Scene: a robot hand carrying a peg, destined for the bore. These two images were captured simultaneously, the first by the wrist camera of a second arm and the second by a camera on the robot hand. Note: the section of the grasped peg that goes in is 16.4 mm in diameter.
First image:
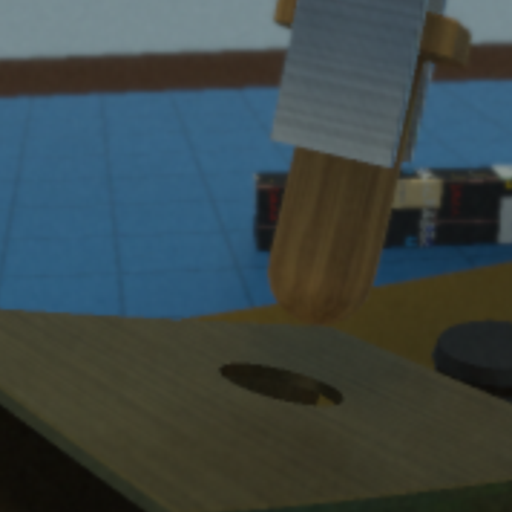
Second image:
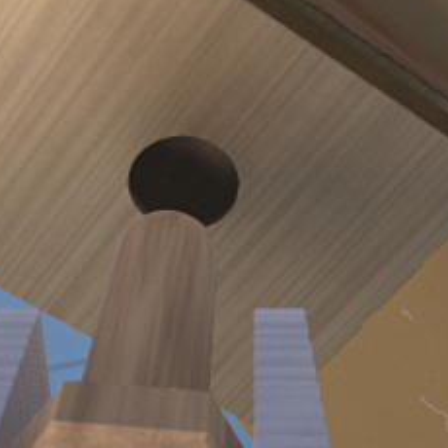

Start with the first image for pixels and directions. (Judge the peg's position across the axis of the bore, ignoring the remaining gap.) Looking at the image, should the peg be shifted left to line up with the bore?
Yes
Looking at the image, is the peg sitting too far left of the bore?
No
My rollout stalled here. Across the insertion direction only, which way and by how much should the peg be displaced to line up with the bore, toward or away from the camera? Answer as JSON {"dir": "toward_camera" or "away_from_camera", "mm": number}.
{"dir": "away_from_camera", "mm": 1}
